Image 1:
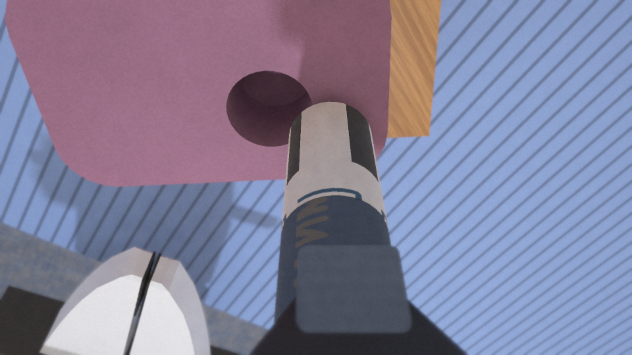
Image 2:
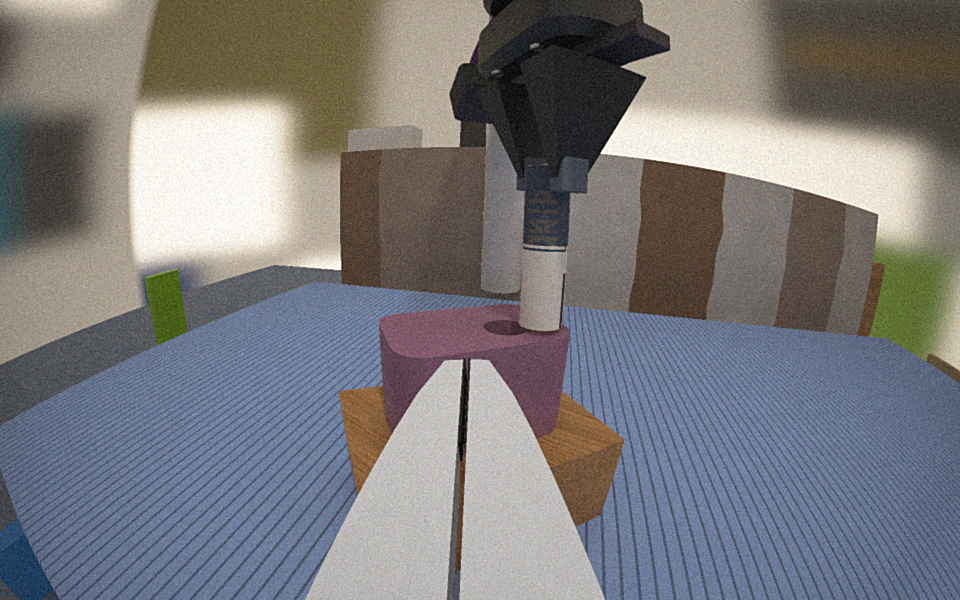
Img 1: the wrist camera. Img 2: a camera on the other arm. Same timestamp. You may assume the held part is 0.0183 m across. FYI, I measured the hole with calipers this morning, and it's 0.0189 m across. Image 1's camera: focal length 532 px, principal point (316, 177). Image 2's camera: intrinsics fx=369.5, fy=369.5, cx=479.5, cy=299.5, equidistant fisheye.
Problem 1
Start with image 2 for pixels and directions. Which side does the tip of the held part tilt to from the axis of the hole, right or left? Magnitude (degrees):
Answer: right, 1°
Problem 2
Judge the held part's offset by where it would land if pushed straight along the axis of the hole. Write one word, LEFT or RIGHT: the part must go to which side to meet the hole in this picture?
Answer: LEFT
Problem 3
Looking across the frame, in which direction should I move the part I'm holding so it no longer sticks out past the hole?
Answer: To the left.
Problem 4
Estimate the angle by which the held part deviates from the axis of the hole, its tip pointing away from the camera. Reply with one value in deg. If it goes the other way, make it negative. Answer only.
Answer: -2
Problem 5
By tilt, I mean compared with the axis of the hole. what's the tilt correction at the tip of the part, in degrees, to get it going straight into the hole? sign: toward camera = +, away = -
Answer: -2°
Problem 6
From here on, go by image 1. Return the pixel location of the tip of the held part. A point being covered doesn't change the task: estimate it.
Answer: (330, 138)
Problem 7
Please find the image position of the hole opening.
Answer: (269, 110)
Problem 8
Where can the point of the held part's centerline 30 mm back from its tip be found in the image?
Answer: (334, 224)
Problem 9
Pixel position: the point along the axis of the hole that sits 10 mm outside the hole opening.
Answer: (266, 134)
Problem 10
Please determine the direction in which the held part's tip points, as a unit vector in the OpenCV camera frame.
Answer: [0.00, -0.57, 0.82]
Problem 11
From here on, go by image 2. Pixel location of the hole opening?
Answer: (505, 327)
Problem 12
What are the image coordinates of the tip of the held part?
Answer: (540, 324)
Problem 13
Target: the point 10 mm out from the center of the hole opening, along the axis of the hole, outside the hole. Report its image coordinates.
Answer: (507, 304)
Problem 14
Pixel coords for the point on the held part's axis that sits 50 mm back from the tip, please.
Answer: (547, 204)
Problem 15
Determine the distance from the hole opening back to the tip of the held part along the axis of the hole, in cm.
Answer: 0.20 cm
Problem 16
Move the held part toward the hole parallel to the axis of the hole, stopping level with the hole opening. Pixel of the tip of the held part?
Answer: (539, 329)
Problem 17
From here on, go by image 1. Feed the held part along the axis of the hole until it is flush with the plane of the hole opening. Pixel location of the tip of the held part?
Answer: (330, 133)
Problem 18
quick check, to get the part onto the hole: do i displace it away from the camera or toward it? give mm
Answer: toward the camera, 5.2 mm
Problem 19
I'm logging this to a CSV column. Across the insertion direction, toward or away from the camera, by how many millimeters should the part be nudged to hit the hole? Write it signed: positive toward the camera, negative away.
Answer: 5.2
